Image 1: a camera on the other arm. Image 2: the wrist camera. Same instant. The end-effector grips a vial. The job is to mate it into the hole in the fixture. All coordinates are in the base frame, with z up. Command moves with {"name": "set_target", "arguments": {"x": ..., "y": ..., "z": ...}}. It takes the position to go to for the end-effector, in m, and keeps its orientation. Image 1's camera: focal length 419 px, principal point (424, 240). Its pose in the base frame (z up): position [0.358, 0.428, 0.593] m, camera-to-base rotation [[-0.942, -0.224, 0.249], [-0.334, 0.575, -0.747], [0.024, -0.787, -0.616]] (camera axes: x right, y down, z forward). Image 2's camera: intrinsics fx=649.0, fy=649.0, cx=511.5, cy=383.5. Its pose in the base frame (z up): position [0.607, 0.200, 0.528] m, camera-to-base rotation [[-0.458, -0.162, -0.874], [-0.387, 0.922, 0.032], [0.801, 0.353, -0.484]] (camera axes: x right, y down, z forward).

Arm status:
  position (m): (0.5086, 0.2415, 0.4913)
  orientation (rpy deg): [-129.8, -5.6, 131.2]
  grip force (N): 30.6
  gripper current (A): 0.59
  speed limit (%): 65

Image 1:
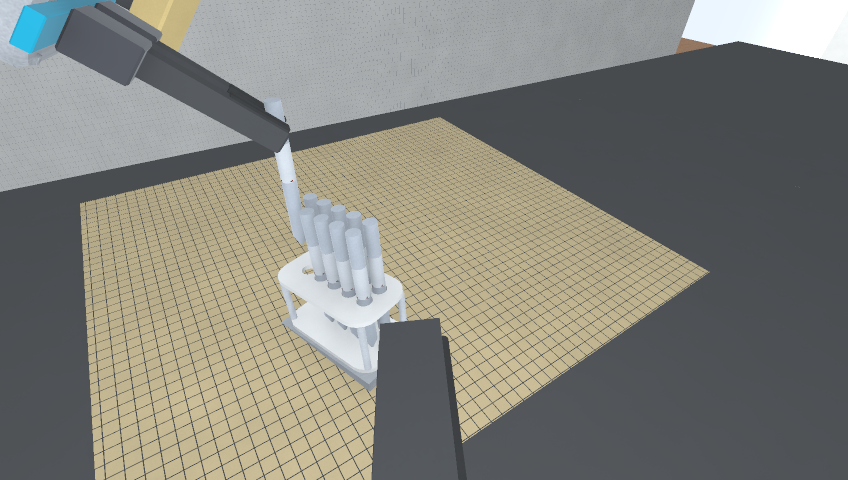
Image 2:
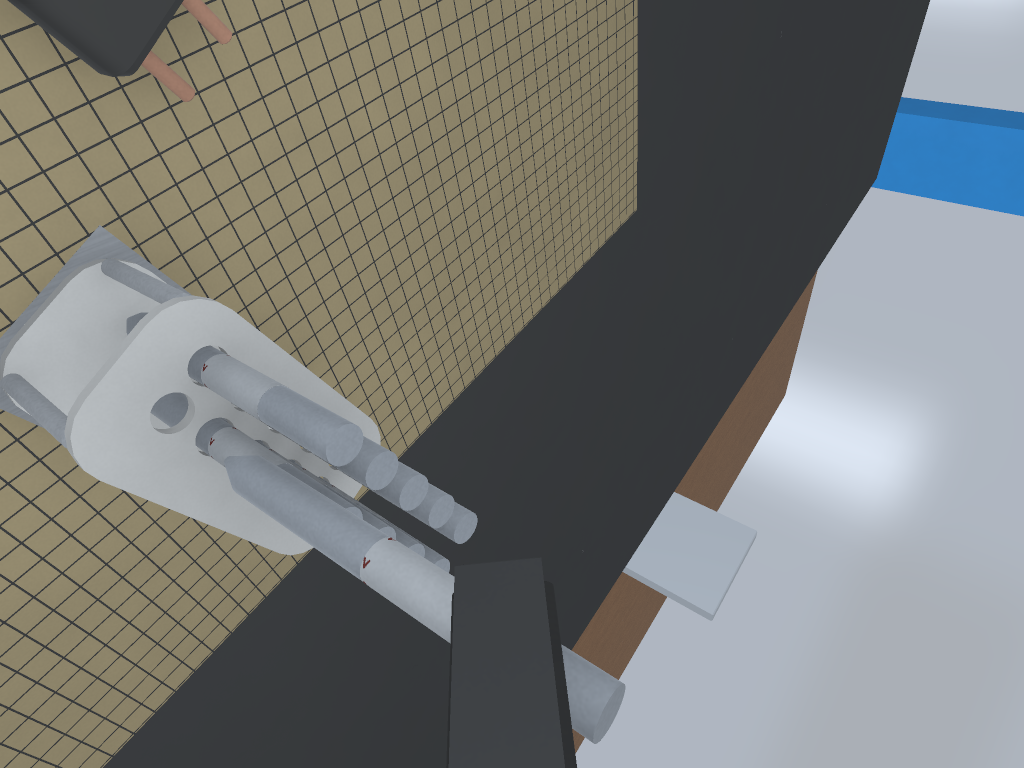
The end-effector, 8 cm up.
{"name": "set_target", "arguments": {"x": 0.5086, "y": 0.2415, "z": 0.5713}}

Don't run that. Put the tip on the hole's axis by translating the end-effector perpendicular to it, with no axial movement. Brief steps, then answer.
Now at (0.5086, 0.2415, 0.4913)
Move by (0.0015, -0.0022, -0.0002)
x: 0.5086 + 0.0015 = 0.5101
y: 0.2415 - 0.0022 = 0.2393
z: 0.4913 - 0.0002 = 0.4911
=> {"name": "set_target", "arguments": {"x": 0.5101, "y": 0.2393, "z": 0.4911}}
